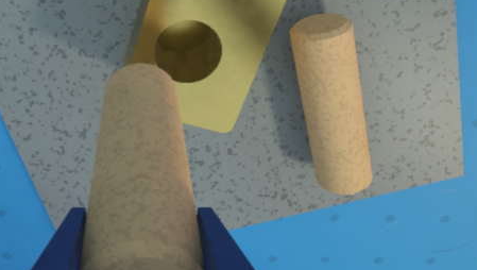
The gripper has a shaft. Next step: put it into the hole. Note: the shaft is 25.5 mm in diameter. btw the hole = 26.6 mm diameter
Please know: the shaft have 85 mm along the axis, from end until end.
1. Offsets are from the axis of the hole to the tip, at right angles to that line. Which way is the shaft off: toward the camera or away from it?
Away from the camera, 3.9 mm.
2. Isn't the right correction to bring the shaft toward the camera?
Yes
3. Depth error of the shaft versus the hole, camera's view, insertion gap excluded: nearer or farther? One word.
farther
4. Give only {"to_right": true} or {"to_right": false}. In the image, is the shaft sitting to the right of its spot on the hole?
{"to_right": false}
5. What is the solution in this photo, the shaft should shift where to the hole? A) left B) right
B
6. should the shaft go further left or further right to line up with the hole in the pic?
further right
